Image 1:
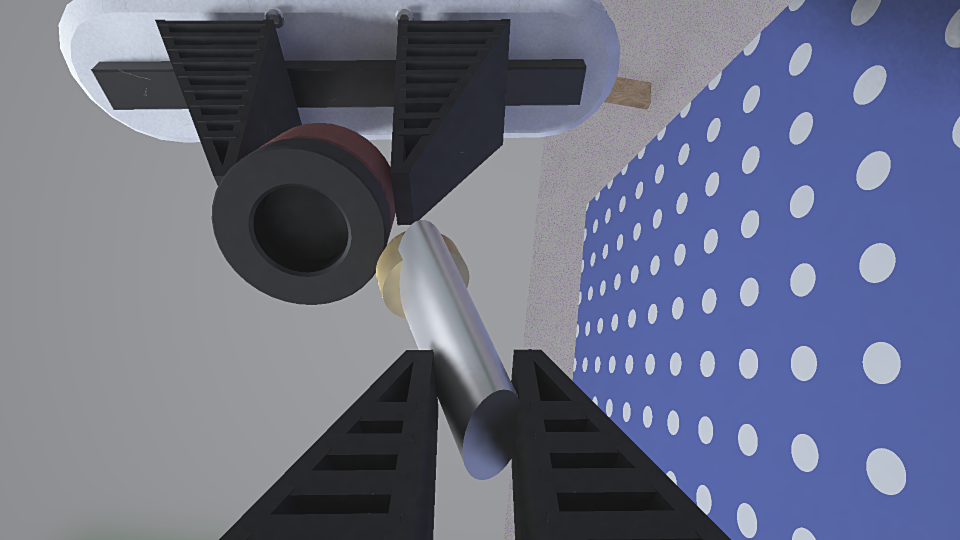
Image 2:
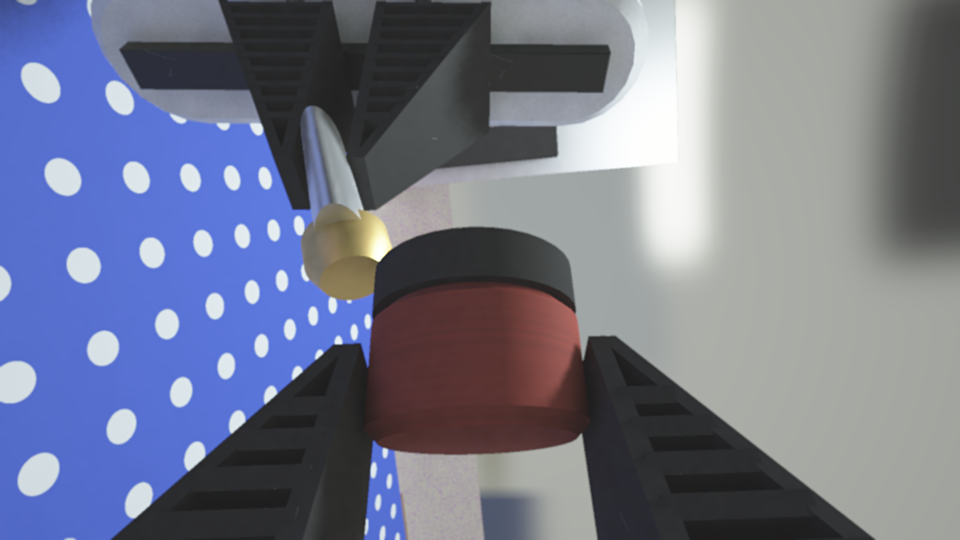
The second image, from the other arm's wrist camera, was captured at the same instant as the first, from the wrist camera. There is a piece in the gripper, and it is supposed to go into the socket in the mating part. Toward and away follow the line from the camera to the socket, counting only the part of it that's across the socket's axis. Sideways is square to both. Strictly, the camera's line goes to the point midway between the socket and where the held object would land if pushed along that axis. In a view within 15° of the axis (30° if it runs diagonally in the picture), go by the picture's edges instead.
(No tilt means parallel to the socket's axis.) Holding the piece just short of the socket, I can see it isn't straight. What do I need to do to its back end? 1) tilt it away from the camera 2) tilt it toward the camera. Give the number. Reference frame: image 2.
2

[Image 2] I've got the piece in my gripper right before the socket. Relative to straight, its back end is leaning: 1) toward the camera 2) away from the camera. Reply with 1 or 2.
2

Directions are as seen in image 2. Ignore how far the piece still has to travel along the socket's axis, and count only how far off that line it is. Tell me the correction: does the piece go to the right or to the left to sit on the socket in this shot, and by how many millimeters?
To the right, 19.9 millimeters

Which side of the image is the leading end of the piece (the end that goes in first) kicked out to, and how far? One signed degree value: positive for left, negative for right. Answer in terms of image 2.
-15°

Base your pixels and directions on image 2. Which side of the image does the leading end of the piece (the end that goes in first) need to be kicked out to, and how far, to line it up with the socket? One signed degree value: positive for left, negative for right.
15°

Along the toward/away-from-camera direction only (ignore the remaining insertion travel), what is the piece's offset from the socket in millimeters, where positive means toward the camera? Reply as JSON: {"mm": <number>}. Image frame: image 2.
{"mm": -6.9}
